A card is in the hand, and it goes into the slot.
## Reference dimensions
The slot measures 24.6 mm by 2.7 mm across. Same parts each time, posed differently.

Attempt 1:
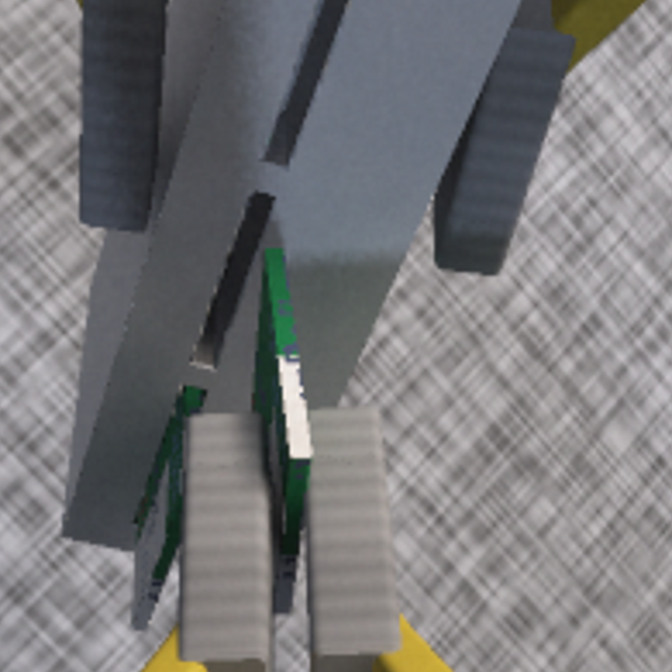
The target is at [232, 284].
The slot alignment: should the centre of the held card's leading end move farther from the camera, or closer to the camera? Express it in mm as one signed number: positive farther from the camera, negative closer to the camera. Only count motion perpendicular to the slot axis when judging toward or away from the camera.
-2
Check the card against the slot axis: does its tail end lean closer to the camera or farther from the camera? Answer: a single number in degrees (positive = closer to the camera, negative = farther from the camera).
-4.0
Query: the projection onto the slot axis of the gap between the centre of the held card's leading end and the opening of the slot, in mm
6

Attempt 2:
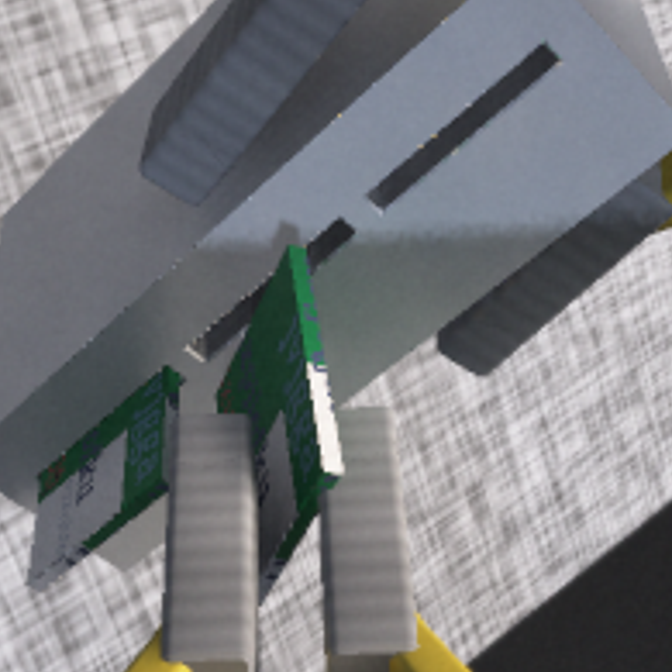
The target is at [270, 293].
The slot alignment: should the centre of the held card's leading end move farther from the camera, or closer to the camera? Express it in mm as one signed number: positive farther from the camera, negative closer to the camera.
-1
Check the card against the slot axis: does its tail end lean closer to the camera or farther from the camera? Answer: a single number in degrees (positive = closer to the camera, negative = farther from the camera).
-8.6
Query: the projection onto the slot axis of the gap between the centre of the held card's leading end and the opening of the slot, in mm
4

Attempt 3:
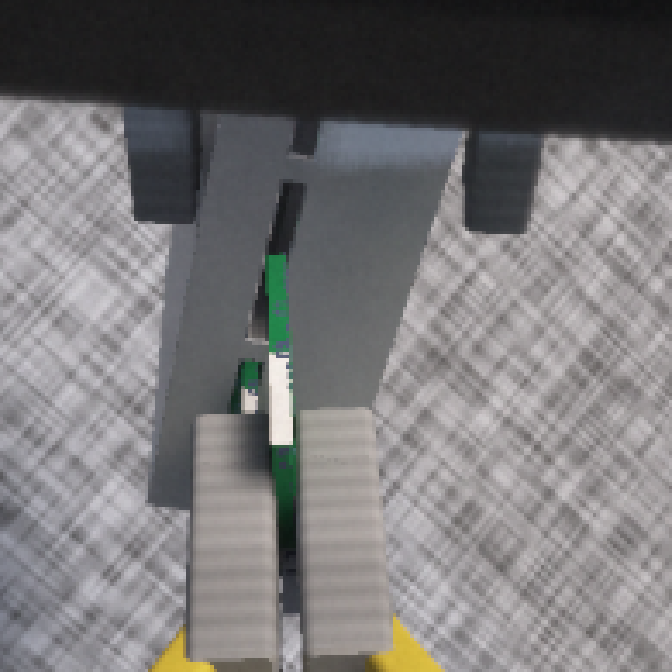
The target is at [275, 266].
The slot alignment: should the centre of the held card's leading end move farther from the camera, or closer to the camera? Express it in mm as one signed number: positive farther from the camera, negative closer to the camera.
+5
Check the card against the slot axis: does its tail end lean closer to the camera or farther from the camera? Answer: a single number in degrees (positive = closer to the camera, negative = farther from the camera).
+3.3
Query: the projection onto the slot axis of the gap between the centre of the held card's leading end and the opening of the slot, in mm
21

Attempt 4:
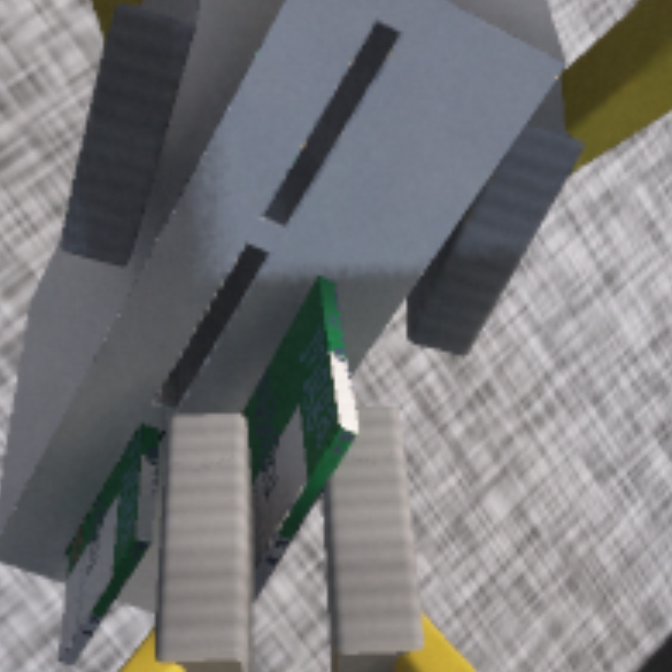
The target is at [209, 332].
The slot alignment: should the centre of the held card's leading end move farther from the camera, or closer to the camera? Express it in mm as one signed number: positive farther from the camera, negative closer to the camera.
-3
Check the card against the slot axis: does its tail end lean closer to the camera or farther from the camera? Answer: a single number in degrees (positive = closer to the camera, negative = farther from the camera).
+8.0
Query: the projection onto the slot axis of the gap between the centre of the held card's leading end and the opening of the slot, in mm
2

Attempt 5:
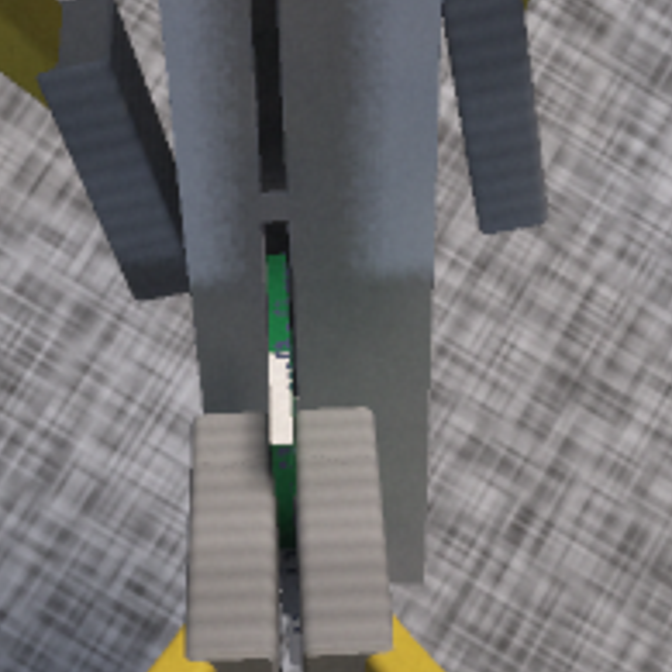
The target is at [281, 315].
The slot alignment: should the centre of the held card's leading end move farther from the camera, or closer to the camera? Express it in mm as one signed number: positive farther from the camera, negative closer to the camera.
0
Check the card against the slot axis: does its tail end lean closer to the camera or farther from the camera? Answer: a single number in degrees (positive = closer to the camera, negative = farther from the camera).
0.0
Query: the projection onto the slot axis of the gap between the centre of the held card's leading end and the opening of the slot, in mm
5

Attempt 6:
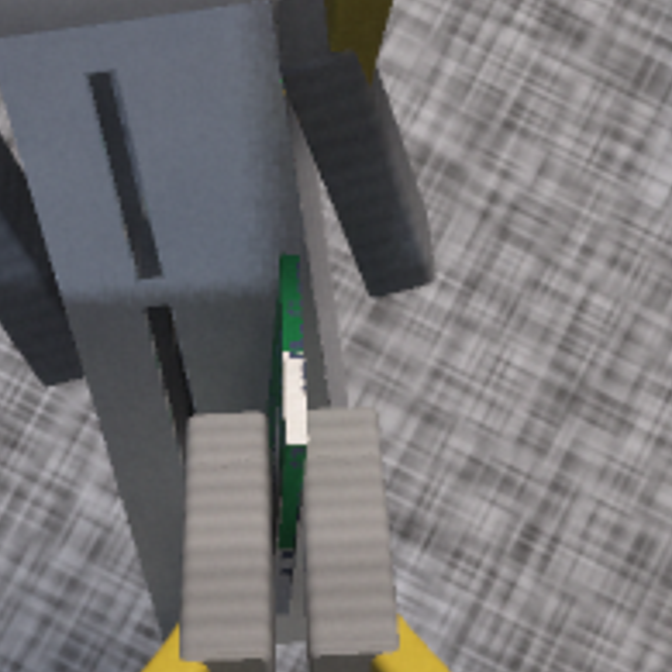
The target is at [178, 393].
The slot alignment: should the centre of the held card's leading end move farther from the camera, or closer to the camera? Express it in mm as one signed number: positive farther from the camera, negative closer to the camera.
+9
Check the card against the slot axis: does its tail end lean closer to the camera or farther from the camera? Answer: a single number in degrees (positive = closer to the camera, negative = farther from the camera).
0.0
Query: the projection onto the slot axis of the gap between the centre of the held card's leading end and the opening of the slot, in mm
1

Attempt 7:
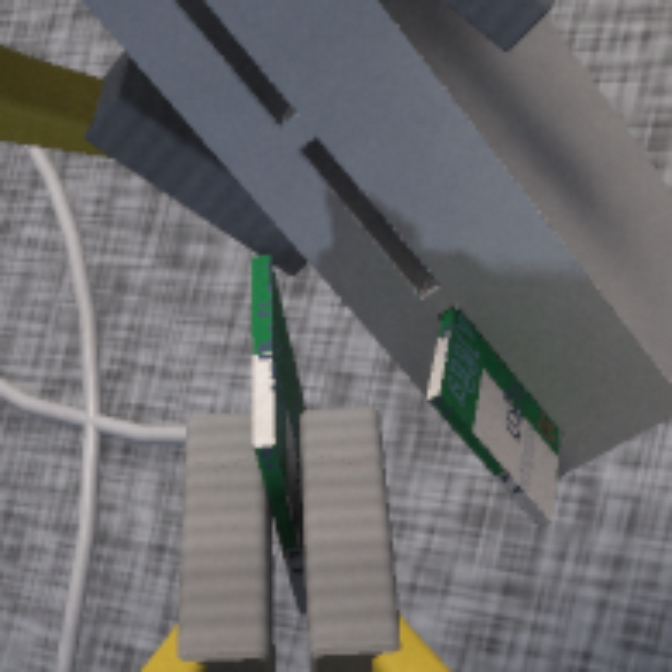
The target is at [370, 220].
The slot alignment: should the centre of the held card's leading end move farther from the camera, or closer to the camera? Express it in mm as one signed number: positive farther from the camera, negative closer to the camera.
-4
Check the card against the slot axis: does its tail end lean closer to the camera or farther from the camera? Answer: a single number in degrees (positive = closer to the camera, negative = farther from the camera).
-1.7
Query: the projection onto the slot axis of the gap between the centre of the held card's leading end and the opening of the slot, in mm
27

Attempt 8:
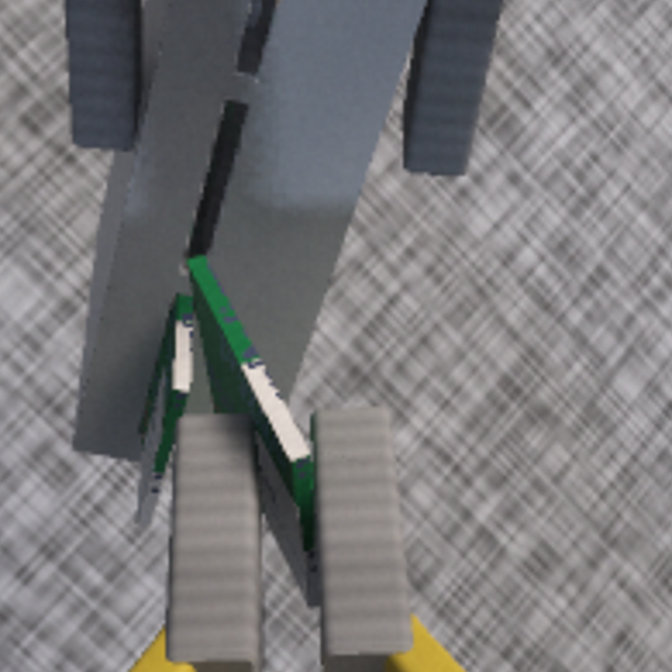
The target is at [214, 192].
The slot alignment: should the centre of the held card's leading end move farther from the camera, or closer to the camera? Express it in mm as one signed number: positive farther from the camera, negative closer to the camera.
-2
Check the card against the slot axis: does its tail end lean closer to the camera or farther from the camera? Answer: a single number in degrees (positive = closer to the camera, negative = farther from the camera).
-3.7
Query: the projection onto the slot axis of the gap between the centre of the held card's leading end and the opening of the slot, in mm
28
